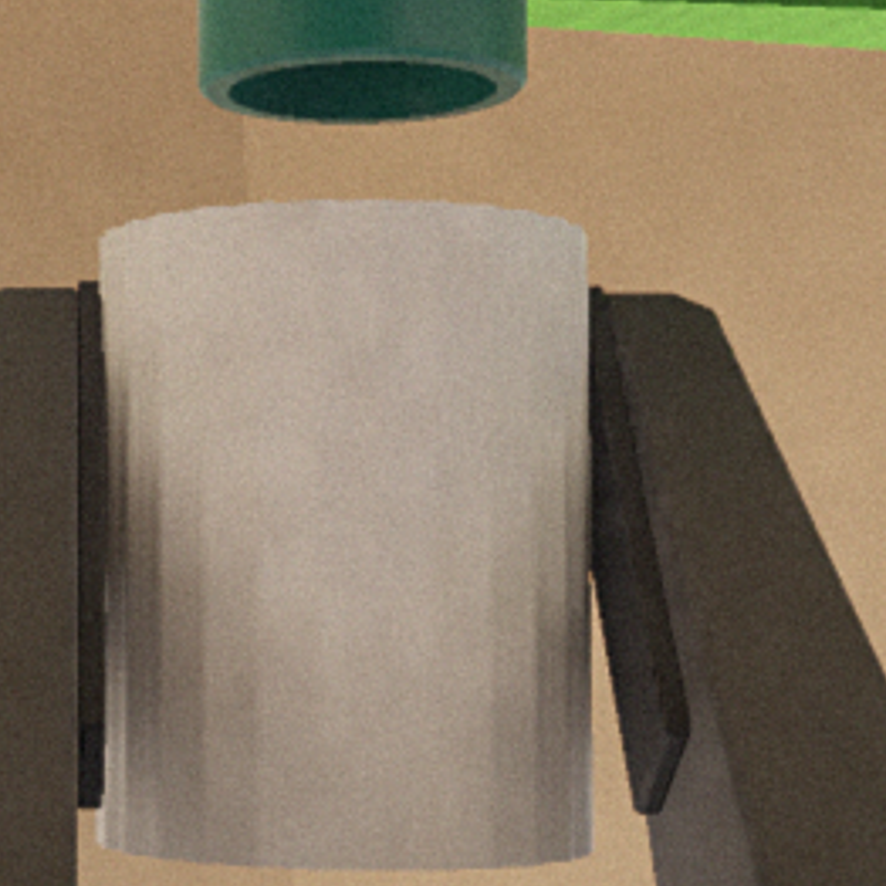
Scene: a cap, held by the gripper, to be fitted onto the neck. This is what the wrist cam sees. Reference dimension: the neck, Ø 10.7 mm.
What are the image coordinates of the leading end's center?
(340, 241)

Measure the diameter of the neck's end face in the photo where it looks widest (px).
328 px

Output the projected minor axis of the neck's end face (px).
72 px

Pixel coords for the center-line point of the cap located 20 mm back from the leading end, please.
(341, 836)

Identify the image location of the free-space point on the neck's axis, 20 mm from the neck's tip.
(363, 705)

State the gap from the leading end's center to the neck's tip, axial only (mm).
4.4 mm

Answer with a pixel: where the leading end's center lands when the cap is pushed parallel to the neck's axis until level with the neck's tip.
(340, 113)

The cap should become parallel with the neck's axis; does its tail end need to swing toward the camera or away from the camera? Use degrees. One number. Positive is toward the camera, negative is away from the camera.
0

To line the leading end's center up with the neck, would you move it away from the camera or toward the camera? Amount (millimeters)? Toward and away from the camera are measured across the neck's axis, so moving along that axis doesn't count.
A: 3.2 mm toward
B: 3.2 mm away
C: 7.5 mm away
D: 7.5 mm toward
A

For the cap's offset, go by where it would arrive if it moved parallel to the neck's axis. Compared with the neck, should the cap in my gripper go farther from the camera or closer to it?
It should go closer to the camera.

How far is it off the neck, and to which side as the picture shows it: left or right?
0.7 mm to the left

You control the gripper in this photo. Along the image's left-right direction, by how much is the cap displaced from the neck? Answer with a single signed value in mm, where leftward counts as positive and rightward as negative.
+0.7 mm

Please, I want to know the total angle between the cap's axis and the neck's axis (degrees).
0°
